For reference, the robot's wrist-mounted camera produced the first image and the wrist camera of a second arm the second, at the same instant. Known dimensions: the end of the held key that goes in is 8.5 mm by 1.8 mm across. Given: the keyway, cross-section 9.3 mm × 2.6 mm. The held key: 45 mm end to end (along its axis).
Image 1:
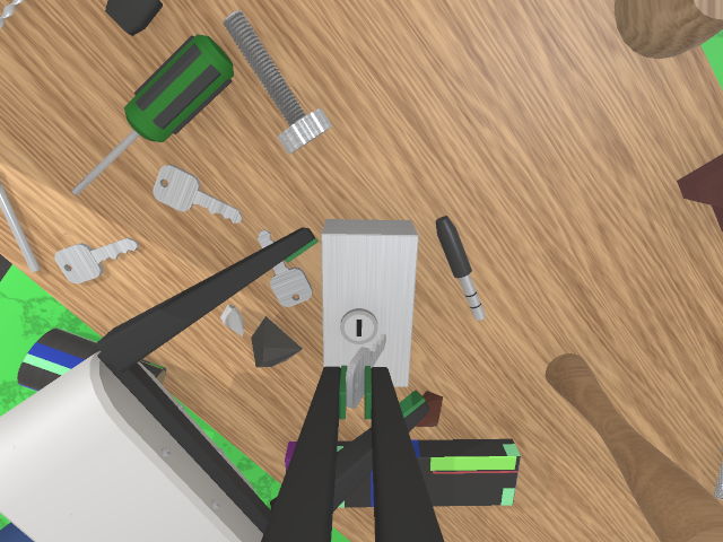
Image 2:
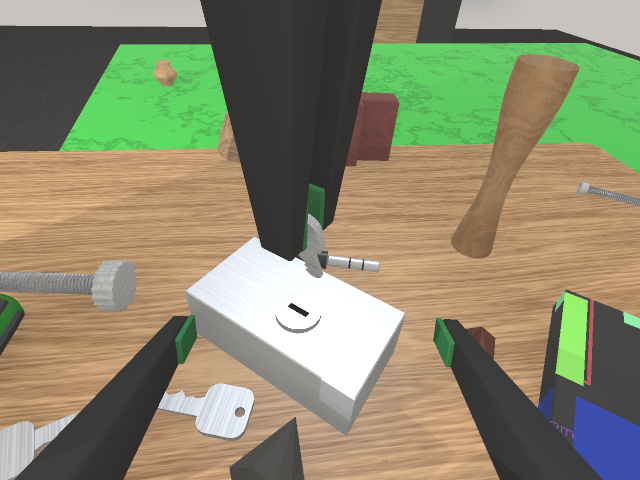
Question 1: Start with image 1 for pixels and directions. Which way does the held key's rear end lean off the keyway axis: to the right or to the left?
Left
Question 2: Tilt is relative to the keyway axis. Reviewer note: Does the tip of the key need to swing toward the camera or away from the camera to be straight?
The tip needs to swing 3° toward the camera.
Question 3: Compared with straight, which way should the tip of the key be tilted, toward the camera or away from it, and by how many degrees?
Toward the camera, 3°
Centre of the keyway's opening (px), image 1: (359, 327)
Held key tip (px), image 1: (384, 337)
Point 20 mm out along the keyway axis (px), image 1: (359, 349)
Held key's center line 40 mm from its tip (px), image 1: (353, 384)
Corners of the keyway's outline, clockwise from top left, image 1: (356, 319), (361, 319), (361, 336), (356, 336)
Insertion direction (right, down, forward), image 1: [-0.01, -0.35, 0.94]
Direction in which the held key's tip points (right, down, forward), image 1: [0.34, -0.30, 0.89]
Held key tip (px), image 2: (314, 274)
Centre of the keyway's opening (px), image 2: (298, 309)
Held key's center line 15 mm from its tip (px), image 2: (307, 256)
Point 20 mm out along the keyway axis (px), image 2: (299, 275)
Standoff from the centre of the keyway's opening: 9.9 mm
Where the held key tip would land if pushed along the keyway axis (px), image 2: (313, 290)
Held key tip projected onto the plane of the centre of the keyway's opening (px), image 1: (383, 327)
